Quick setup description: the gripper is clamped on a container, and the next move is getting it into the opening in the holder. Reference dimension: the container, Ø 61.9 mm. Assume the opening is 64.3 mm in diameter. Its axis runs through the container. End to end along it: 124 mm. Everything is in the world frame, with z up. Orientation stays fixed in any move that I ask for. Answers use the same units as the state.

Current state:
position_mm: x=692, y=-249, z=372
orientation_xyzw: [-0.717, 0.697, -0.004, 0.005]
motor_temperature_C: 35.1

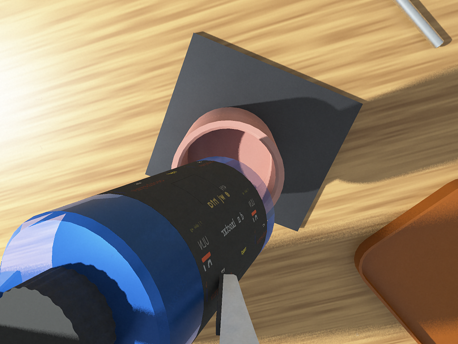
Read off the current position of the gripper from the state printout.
x=692, y=-249, z=372
